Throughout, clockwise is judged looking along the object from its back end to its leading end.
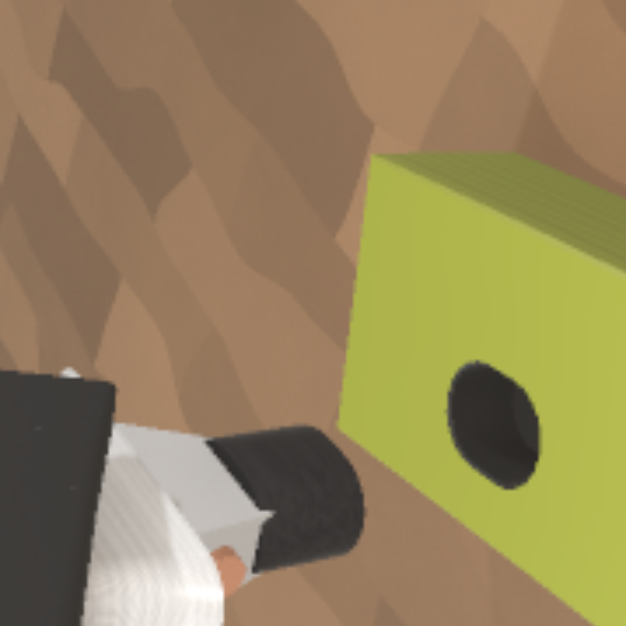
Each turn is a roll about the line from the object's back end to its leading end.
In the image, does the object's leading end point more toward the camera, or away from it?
Away
